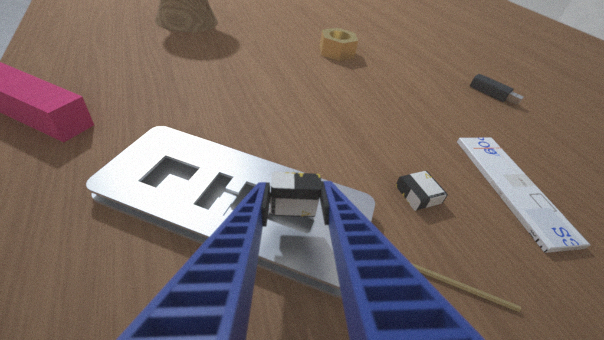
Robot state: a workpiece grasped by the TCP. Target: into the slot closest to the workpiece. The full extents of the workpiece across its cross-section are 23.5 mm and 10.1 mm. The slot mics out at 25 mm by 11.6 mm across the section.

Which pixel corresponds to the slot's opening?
[291, 217]

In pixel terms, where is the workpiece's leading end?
[292, 208]

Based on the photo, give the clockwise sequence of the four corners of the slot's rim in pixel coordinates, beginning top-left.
[274, 202], [315, 217], [309, 233], [266, 217]

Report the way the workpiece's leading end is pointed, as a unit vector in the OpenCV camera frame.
[-0.10, 0.69, 0.72]

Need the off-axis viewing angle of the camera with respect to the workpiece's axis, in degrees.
37

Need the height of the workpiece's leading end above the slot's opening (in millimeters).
11.9

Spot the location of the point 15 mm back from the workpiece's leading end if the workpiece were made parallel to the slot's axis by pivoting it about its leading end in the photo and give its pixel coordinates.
[295, 188]

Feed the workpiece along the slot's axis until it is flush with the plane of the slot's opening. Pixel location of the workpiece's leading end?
[290, 222]

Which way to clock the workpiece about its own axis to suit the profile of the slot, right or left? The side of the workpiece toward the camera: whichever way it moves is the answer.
left

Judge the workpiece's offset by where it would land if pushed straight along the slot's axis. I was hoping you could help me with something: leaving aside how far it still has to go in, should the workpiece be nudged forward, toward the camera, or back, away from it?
back

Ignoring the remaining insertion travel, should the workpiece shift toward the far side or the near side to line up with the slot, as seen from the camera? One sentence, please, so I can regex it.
It should shift toward the far side.

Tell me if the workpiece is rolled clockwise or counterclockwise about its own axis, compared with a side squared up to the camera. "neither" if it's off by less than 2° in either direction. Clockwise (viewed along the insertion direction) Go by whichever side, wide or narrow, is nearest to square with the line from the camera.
counterclockwise

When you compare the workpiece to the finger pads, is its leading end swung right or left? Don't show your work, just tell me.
left
